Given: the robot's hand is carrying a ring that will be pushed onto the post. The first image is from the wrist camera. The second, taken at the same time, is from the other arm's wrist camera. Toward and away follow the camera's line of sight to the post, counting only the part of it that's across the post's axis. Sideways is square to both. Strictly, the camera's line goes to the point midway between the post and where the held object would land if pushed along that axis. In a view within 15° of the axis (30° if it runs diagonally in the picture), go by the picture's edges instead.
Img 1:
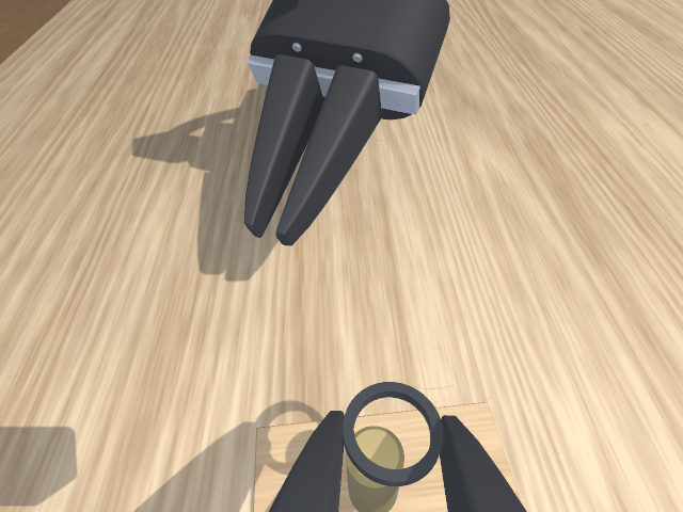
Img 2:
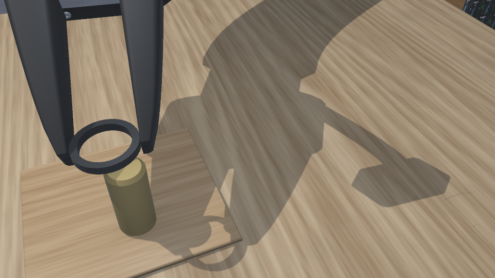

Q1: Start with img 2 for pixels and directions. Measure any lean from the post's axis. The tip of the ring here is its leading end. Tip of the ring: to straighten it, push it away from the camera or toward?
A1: Toward
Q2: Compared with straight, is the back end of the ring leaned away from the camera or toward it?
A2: Toward the camera
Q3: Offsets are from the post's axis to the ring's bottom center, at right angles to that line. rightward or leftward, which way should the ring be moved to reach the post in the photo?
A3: rightward
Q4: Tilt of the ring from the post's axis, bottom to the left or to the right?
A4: Right
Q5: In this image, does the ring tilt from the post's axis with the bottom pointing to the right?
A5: Yes
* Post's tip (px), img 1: [374, 453]
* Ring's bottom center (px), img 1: [391, 433]
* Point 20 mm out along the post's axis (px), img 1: [376, 432]
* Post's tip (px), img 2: [124, 167]
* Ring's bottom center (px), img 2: [106, 148]
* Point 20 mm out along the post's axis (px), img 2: [116, 138]
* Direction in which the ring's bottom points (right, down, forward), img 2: [0.01, 0.71, 0.70]
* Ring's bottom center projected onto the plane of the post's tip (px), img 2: [113, 171]
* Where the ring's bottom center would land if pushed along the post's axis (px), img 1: [389, 450]
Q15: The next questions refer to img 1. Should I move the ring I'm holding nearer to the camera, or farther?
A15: I should move it nearer.
